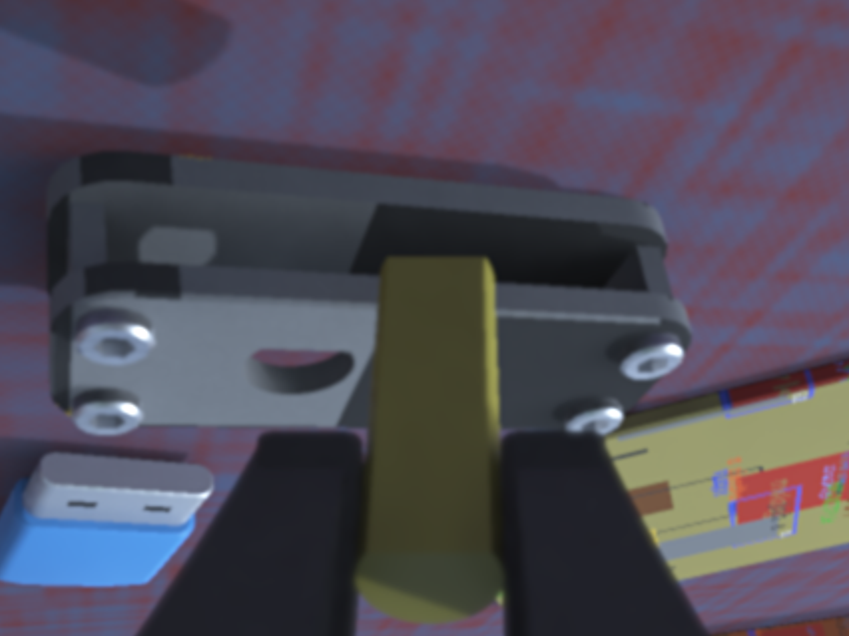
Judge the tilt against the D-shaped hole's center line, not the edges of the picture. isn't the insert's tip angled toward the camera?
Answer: no

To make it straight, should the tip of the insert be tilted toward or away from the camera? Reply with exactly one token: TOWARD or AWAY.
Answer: TOWARD

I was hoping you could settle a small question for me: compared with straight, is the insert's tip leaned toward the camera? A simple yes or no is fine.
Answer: No

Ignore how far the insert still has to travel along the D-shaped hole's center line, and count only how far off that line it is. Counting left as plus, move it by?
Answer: 14 mm

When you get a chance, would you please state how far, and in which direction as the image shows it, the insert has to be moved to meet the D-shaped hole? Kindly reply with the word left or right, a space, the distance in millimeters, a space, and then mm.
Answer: left 14 mm

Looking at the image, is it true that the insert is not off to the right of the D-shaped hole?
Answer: No

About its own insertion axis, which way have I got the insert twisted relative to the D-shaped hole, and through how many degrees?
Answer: Counterclockwise, through 18 degrees.

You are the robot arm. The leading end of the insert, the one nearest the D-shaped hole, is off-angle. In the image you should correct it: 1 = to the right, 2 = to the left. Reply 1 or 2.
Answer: 2

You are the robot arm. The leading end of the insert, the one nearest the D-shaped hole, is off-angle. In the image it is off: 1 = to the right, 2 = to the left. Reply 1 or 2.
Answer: 1

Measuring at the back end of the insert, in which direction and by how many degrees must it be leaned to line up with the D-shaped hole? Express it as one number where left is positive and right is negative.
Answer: -9°

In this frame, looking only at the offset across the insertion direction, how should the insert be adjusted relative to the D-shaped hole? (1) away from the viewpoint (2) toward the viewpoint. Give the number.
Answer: 1

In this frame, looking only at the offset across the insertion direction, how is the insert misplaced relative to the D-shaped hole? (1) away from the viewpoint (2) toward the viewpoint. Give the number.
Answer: 2
